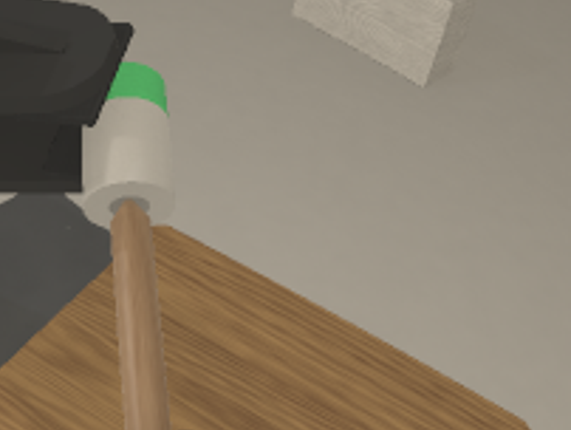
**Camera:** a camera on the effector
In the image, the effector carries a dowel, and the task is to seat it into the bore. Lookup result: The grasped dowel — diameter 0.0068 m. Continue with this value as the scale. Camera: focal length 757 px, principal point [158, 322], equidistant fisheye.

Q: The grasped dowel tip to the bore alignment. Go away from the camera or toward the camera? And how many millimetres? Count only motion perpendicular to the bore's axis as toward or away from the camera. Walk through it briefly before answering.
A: Tip at [128, 202], bore at [129, 207]
Gap along the axis ≈ 0.2 mm
Pushed straight in, it lands at [128, 201]
Its miss has a component of 6.1 px toward the camera
Scale that way ≈ 3.11 px/mm
Offset = 6.1 / 3.11 = 2.0 mm
Final answer: Away, 2.0 mm
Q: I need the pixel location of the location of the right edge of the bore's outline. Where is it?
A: [150, 206]
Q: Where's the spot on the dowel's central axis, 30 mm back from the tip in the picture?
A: [143, 371]
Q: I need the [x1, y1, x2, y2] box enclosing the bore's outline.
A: [108, 196, 150, 217]
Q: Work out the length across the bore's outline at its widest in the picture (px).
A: 41 px
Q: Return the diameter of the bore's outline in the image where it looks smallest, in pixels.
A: 22 px
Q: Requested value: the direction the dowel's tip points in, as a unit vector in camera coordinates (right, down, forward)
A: [-0.09, -0.92, 0.39]
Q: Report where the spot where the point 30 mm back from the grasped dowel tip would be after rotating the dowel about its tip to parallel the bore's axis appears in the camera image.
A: [138, 371]
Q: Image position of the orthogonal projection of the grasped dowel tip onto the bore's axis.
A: [129, 208]
